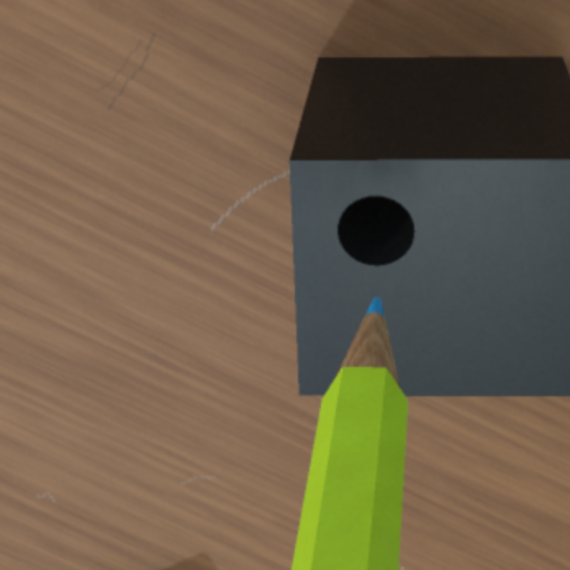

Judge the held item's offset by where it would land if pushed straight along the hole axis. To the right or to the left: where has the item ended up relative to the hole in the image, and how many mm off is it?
To the right, 0.8 mm

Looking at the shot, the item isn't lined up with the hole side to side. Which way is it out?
Right

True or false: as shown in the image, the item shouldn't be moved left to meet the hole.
False

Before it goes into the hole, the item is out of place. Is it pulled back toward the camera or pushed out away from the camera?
Pushed out
